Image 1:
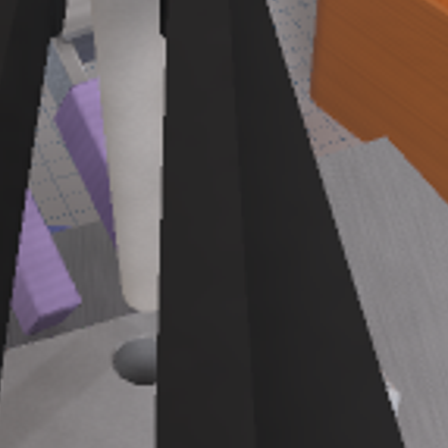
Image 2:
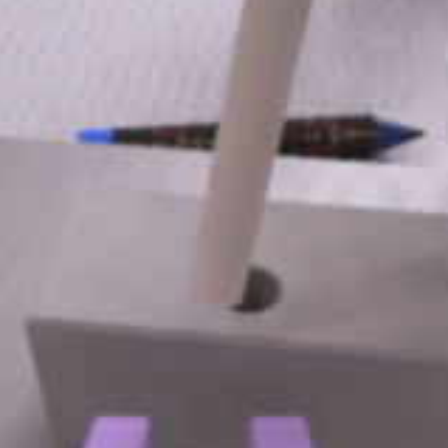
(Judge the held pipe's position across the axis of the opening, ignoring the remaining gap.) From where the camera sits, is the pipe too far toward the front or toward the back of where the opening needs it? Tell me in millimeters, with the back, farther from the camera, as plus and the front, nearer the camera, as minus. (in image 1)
+9.5 mm
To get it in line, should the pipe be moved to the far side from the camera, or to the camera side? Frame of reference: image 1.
To the camera side, 9.5 mm.
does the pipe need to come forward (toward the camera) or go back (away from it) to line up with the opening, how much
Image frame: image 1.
forward, 9.5 mm
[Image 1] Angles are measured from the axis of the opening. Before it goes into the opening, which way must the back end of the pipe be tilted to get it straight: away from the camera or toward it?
The back end must be tilted 21° away from the camera.
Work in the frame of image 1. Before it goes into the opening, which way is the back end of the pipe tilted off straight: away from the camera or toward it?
The back end is tilted 21° toward the camera.
